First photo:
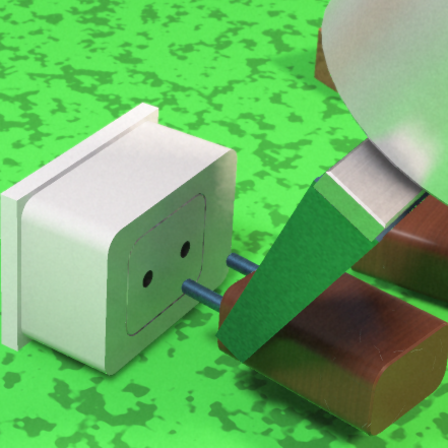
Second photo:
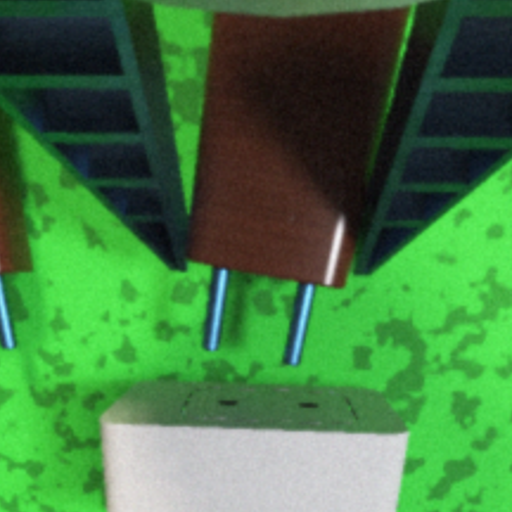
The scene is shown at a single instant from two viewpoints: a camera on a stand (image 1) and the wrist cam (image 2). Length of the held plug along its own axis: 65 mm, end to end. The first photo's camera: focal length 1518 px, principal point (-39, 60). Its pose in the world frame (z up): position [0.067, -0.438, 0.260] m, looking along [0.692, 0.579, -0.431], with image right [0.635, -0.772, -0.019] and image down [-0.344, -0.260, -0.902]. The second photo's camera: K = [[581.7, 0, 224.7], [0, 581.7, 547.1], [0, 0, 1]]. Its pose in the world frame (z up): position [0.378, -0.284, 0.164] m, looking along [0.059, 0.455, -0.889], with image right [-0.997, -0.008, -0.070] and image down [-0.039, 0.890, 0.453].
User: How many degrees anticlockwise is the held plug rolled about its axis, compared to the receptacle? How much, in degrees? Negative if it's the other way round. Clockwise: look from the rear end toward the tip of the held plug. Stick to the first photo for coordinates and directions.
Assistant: 0.0

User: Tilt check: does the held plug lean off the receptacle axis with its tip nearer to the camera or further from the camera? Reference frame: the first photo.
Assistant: further

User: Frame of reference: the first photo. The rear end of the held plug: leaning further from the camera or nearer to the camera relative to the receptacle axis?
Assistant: nearer

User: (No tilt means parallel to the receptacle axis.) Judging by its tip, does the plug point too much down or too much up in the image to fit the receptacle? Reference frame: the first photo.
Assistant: up

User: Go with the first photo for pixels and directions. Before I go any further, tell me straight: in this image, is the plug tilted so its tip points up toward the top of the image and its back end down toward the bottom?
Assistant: Yes

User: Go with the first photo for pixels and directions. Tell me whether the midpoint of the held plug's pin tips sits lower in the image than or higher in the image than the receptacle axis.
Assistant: higher

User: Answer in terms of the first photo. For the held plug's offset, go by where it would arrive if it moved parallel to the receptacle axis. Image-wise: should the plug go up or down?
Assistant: Down

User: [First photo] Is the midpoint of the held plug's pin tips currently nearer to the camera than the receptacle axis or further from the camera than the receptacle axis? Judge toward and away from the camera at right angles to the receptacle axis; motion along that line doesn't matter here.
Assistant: further

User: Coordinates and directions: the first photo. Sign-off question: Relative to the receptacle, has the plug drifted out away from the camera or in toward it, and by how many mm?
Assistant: Out away from the camera, 4.2 mm

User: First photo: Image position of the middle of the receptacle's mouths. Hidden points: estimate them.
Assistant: (166, 263)

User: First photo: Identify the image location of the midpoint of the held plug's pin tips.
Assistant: (207, 271)

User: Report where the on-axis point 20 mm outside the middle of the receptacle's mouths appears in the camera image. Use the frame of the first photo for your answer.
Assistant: (229, 289)

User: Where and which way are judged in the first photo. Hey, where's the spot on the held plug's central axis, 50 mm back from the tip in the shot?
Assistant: (360, 352)

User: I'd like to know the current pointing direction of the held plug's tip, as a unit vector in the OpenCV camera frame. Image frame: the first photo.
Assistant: [-0.67, -0.32, 0.67]

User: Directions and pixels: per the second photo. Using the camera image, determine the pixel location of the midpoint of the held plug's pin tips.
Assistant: (250, 357)

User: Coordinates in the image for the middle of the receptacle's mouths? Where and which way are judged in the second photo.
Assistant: (268, 403)

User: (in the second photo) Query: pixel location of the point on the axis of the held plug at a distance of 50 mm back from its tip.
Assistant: (297, 90)

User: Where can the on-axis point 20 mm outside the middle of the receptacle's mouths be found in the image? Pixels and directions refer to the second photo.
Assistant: (273, 313)

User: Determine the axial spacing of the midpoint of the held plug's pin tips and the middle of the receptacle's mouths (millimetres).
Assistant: 10.5 mm

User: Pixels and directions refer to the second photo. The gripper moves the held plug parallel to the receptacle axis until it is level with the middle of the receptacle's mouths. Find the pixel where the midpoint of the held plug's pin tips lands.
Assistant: (248, 402)

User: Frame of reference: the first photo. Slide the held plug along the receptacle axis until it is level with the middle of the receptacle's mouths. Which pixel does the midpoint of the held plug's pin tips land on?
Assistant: (175, 259)
